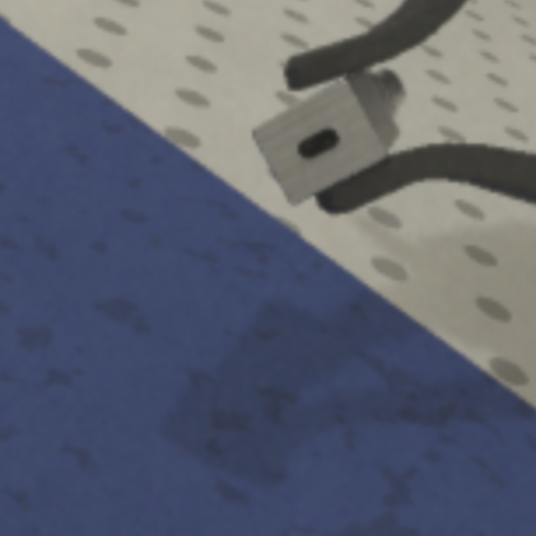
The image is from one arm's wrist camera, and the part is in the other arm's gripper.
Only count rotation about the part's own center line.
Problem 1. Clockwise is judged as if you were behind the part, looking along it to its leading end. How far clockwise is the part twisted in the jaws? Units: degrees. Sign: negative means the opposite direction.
+15.3
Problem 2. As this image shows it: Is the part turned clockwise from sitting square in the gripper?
No
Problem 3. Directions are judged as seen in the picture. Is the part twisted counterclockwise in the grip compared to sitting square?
Yes
